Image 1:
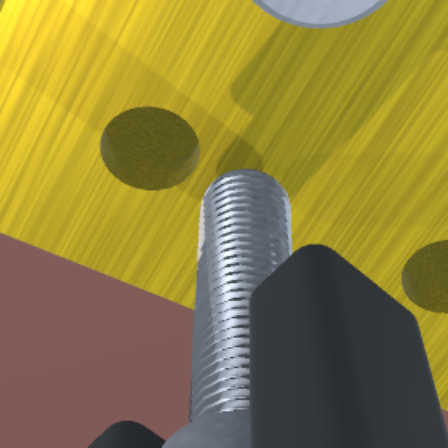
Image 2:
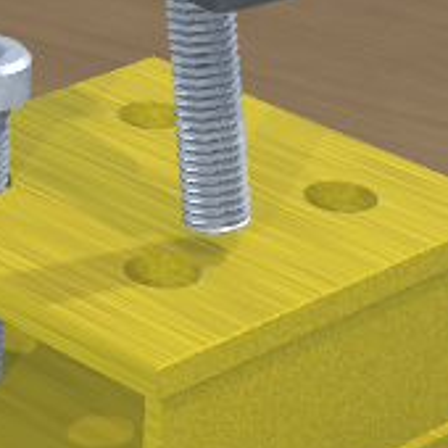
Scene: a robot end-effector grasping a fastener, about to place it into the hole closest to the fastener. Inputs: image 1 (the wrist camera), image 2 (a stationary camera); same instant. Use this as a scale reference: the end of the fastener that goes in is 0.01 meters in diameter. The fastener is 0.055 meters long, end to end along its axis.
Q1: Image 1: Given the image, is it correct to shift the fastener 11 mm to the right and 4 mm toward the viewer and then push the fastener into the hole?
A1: No. That move goes the wrong way. Swing the fastener's rear end 8° away from the viewer, pivoting on its leading end. Move the fastener 11 mm to the left and 4 mm toward the viewer. Then slide it straight in.
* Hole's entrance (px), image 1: (149, 149)
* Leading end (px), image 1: (245, 206)
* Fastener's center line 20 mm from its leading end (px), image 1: (244, 303)
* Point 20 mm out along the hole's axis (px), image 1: (135, 261)
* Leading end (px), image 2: (216, 221)
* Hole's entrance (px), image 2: (162, 270)
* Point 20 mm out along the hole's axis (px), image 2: (169, 142)
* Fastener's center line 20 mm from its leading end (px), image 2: (207, 91)
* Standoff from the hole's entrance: 4 mm
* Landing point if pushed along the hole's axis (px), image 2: (215, 246)
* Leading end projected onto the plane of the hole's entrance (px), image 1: (246, 185)
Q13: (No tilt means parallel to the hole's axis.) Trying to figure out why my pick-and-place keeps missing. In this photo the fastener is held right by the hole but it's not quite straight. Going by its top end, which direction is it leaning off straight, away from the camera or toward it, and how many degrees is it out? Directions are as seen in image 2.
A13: Away from the camera, 3°
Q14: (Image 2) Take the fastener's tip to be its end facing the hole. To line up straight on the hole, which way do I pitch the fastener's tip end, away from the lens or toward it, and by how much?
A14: Away from the lens, 3°
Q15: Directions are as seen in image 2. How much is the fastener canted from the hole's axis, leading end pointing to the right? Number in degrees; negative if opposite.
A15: +7
